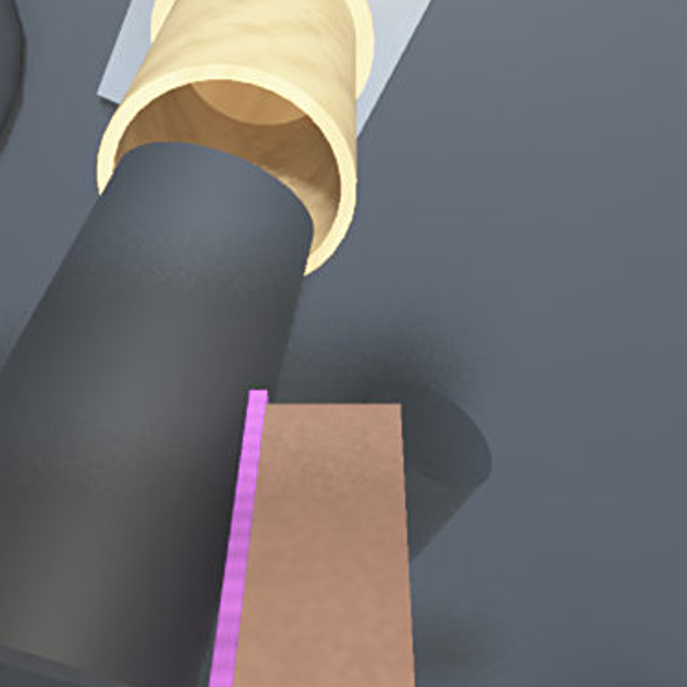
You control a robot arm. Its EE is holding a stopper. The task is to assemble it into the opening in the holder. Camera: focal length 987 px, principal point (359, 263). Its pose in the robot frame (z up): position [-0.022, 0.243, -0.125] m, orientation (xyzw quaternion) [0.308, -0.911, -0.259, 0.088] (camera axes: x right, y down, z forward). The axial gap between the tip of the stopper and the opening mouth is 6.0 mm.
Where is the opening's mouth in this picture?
(227, 187)
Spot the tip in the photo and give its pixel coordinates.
(215, 206)
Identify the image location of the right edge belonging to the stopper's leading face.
(312, 241)
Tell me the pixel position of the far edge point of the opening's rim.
(203, 279)
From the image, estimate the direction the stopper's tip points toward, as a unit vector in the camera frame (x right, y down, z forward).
[0.25, -0.84, 0.48]
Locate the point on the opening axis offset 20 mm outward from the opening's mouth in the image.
(195, 318)
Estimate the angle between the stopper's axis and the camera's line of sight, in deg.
61
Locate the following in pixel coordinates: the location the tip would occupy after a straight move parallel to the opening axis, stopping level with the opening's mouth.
(223, 173)
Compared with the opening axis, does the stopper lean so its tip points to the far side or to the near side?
near side
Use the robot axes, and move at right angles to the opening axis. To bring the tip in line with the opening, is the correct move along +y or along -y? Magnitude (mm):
1 mm +y
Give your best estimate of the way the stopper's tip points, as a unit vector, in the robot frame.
[0.09, -0.52, -0.85]
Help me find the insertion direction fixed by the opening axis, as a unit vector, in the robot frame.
[0.00, 0.00, -1.00]
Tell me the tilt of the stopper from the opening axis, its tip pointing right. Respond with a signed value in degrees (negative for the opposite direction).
6
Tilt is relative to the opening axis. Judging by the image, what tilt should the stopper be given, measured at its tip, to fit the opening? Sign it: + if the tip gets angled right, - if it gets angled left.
-6°
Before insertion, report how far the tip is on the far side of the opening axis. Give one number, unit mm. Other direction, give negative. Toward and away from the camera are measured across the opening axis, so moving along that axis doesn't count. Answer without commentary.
-1
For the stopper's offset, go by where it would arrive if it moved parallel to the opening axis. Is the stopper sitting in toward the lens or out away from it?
in
